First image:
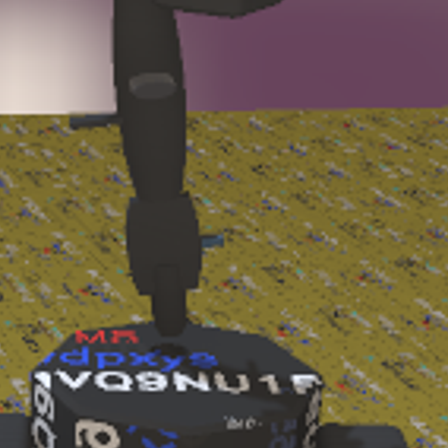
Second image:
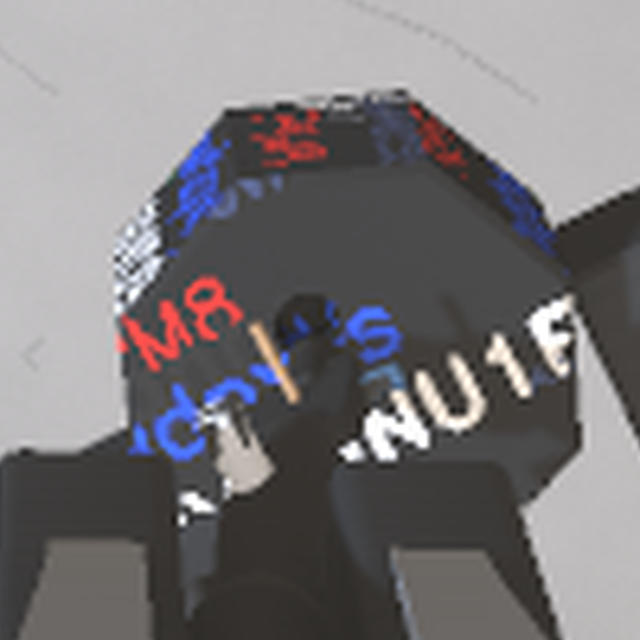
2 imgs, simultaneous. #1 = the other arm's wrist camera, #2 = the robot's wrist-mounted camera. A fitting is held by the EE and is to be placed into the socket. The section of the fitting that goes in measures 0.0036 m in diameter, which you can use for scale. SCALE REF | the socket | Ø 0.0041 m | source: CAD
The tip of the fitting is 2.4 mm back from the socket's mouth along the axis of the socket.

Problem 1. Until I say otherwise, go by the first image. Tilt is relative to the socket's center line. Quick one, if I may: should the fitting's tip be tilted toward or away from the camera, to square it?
Away

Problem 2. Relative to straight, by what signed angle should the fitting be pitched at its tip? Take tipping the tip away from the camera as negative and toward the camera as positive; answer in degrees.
-2°

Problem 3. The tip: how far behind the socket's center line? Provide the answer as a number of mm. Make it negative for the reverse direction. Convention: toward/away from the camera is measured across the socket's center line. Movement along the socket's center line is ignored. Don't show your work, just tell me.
-1

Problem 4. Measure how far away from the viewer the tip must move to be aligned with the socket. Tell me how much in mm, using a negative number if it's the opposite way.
1

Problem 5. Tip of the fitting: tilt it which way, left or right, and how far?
8° to the left

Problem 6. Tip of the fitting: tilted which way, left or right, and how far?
8° to the right
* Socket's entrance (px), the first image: [169, 350]
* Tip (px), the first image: [171, 333]
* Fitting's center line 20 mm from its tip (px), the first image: [154, 140]
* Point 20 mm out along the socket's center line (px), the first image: [180, 162]
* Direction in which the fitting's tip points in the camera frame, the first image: [0.10, 0.93, 0.37]
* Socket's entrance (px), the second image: [307, 325]
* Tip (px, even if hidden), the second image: [319, 356]
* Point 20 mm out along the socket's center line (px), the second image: [330, 447]
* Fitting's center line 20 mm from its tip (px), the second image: [291, 488]
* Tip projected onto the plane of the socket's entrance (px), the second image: [316, 342]
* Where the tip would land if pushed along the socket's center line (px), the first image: [170, 355]
